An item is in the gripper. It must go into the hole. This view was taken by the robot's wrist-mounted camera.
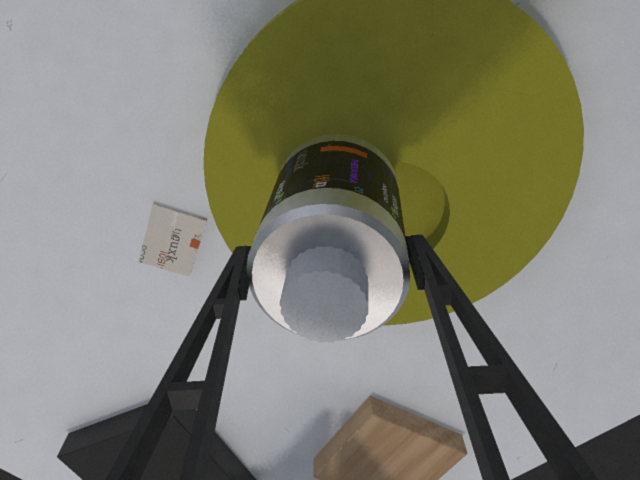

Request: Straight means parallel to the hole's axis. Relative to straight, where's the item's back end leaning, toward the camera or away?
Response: It's leaning toward the camera.
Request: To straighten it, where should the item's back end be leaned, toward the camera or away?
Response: It should be leaned away from the camera.
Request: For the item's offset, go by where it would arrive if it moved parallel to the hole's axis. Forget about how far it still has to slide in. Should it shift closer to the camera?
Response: No
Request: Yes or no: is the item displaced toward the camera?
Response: Yes
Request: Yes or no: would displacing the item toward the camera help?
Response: No
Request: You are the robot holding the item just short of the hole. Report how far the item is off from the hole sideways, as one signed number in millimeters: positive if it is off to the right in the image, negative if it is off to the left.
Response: -18 mm
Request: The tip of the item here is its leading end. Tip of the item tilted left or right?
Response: Right
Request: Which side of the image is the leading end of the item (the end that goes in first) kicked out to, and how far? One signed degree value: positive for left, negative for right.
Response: -5°
